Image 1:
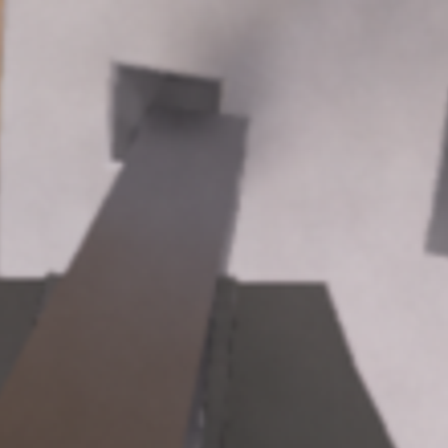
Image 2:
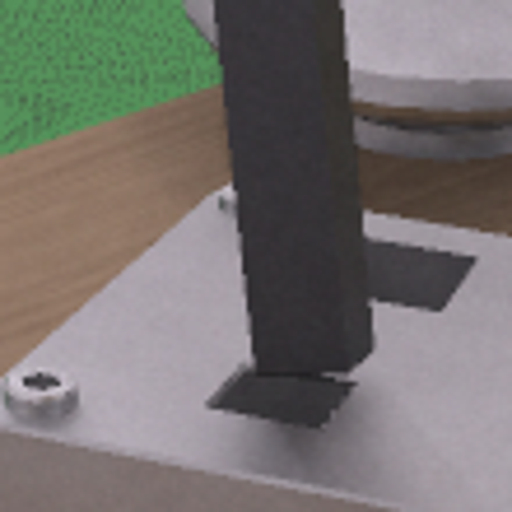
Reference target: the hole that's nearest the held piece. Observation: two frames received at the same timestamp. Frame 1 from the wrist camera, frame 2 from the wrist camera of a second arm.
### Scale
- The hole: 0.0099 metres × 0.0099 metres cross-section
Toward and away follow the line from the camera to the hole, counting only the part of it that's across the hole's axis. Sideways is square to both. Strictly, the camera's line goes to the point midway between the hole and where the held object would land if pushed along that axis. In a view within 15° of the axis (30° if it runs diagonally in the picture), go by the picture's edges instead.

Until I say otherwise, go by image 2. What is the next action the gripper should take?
Swing the held piece's back end 10 degrees right and 11 degrees toward the camera, pivoting on its tip. Move the held piece 2.8 mm left and 3.0 mm toward the camera. Then push it straight in.
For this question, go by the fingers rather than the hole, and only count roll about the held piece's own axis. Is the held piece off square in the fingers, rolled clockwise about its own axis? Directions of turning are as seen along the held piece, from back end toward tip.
yes
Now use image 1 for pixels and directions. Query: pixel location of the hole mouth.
(163, 124)
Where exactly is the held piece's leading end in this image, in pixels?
(197, 157)
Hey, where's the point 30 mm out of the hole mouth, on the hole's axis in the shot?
(62, 279)
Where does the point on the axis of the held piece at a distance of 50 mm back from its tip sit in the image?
(134, 344)
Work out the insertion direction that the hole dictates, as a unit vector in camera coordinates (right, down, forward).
[0.15, -0.33, 0.93]
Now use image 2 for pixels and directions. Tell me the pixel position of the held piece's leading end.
(316, 364)
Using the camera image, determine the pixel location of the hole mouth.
(282, 394)
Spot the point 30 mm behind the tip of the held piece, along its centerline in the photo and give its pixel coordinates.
(280, 21)
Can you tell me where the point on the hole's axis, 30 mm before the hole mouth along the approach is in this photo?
(304, 59)
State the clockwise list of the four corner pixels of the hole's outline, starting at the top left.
(246, 363), (351, 383), (319, 427), (210, 405)
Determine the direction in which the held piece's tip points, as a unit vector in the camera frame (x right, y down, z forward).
[0.09, 0.96, 0.28]
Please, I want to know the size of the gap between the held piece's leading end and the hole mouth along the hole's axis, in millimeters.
1.7 mm
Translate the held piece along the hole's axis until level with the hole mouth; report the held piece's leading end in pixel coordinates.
(314, 382)
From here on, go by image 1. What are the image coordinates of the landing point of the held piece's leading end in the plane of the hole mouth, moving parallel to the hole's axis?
(201, 150)
